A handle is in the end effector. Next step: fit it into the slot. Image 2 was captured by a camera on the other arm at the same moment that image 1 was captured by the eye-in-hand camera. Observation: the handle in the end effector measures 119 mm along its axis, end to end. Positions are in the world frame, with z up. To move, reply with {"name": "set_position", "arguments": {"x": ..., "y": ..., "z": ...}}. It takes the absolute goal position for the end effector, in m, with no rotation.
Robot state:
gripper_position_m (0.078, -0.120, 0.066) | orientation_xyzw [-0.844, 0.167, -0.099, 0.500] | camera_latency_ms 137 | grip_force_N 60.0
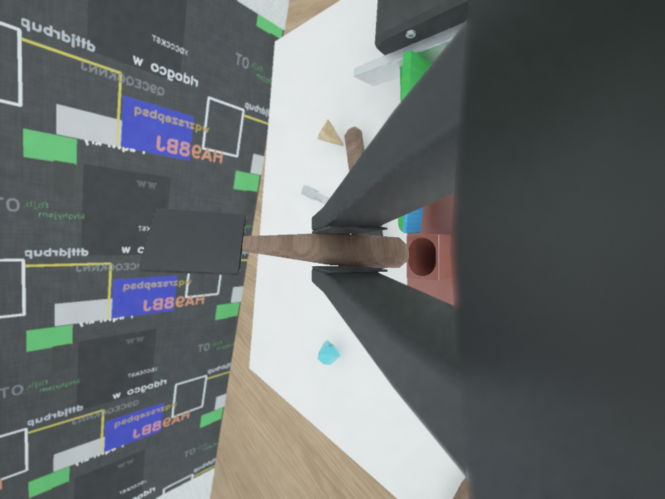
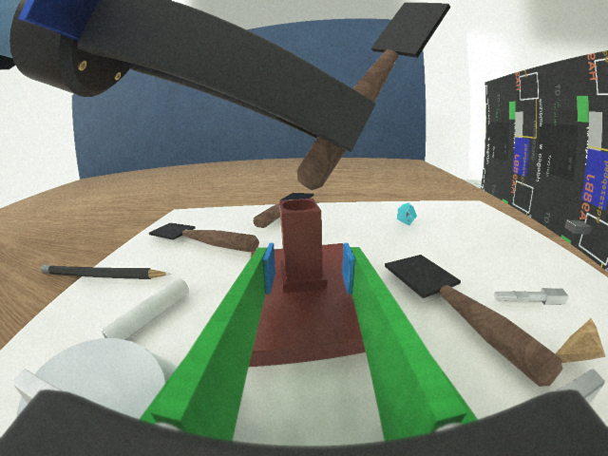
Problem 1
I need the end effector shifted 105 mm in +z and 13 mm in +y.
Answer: {"name": "set_position", "arguments": {"x": 0.078, "y": -0.107, "z": 0.171}}

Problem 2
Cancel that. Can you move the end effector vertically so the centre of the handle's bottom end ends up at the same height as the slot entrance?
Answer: {"name": "set_position", "arguments": {"x": 0.078, "y": -0.120, "z": 0.056}}
